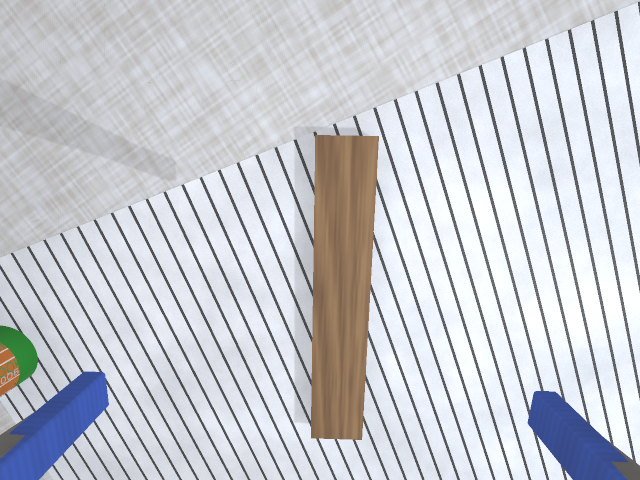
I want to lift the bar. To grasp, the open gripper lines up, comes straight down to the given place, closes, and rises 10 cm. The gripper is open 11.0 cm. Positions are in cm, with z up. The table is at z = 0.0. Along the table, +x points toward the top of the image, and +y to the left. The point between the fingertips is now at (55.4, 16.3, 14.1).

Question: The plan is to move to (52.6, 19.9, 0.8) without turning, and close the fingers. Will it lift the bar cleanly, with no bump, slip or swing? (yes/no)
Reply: no

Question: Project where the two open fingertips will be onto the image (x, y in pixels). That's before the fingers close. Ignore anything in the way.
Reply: (193, 294) and (350, 301)

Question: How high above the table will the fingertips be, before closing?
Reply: 0.8 cm

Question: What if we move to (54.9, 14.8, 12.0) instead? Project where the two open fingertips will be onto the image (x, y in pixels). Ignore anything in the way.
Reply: (199, 358) and (532, 372)

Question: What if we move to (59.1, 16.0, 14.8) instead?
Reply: (75, 259) and (588, 279)

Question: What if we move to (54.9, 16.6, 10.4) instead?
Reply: (167, 335) and (455, 347)
